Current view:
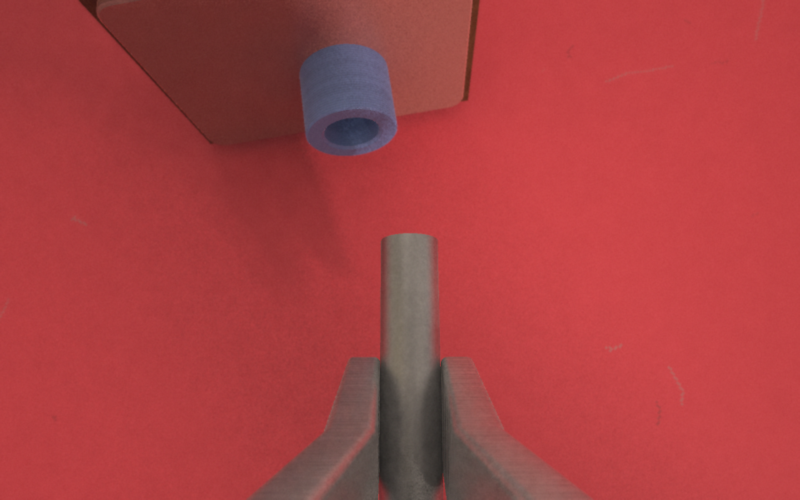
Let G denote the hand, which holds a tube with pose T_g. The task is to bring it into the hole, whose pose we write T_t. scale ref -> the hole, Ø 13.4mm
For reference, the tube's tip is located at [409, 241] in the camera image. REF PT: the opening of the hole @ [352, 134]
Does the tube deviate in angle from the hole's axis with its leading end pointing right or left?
right

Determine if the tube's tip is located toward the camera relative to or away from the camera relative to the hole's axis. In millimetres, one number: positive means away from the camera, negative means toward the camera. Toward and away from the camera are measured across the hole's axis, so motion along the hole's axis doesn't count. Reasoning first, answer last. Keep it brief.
Leading end at [409, 241], hole at [352, 134]
Gap along the axis ≈ 31.8 mm
Pushed straight in, it lands at [387, 107]
Its miss has a component of 21.5 px toward the camera
Scale that way ≈ 2.3 px/mm
Offset = 21.5 / 2.3 = 9.3 mm
=> -9.3

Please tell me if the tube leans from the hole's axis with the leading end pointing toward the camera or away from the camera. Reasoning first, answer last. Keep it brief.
If it were straight, the tube would be seen about 73° from end-on
It's seen about 75° from end-on
Its rear end leans 75 - 73 = 2° away from the camera, so its leading end points toward the camera
=> toward

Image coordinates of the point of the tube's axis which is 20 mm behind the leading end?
[410, 339]

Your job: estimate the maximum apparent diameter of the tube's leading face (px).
57

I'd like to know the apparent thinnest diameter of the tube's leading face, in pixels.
15

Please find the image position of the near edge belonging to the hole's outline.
[349, 119]

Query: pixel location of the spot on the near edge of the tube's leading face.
[409, 233]

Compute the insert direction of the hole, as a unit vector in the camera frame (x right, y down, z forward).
[-0.15, -0.95, 0.28]

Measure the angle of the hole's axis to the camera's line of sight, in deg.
60

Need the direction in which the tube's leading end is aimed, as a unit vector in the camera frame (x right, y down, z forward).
[0.00, -0.97, 0.24]

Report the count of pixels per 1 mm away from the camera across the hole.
2.1

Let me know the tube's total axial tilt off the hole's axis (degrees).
9
